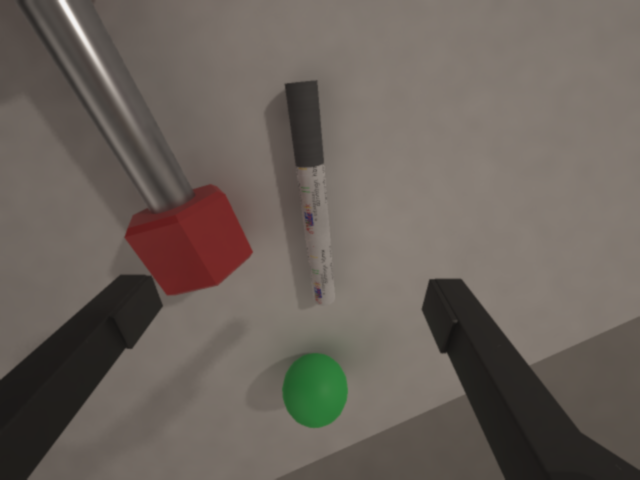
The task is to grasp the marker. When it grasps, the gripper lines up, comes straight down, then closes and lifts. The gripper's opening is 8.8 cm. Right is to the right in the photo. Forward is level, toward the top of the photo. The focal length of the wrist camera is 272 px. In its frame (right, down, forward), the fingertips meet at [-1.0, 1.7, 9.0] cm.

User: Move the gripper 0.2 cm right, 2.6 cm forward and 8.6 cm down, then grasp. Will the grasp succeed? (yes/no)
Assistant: yes

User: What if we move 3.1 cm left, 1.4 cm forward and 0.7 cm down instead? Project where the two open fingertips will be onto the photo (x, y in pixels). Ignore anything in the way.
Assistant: [63, 243] and [329, 246]

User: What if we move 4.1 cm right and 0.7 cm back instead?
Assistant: [283, 306] and [542, 310]

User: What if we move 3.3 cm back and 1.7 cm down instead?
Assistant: [200, 324] and [398, 326]

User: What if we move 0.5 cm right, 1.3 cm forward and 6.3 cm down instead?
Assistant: [226, 189] and [399, 191]

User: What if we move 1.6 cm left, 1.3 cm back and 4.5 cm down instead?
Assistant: [181, 252] and [357, 254]

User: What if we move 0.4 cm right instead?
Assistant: [170, 290] and [436, 294]

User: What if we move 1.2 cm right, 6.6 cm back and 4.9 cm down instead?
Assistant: [252, 321] and [397, 323]

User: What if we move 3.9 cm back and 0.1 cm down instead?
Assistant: [188, 361] and [405, 365]
